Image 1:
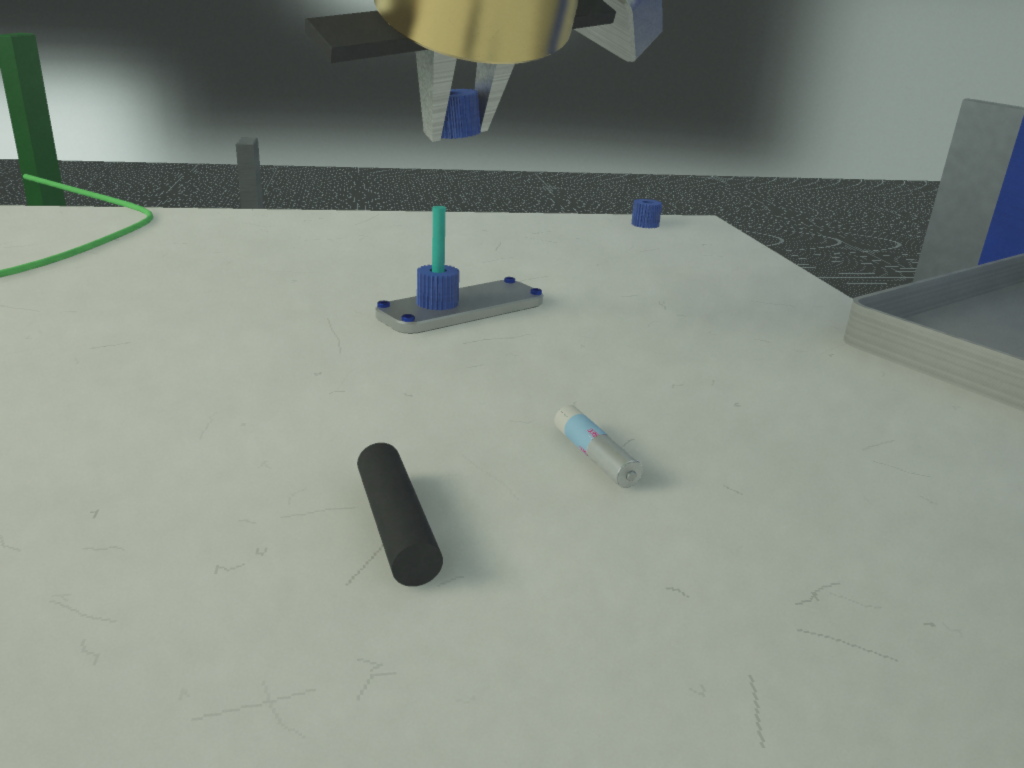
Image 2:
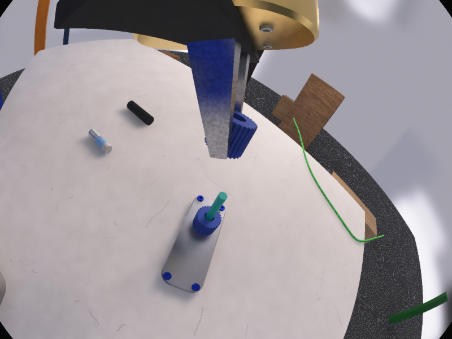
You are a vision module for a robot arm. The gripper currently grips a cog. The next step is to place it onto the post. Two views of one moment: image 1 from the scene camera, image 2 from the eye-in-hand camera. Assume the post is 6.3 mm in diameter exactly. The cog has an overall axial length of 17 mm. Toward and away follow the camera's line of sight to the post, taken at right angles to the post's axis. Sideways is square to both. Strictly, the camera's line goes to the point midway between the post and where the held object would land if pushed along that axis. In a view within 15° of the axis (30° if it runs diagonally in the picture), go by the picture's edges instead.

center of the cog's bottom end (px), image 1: (457, 133)
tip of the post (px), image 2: (223, 195)
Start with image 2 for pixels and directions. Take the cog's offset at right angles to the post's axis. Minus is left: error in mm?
-13.8 mm
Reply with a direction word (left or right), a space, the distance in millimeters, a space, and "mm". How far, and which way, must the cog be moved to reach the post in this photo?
right 13.8 mm
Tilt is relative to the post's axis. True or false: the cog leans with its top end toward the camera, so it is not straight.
False
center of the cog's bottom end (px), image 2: (223, 145)
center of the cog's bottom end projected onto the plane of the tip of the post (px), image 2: (204, 186)
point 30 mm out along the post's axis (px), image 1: (440, 143)
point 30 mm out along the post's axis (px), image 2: (242, 165)
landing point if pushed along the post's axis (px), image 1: (455, 213)
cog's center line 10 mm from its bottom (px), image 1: (455, 110)
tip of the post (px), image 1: (439, 207)
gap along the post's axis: 36.2 mm
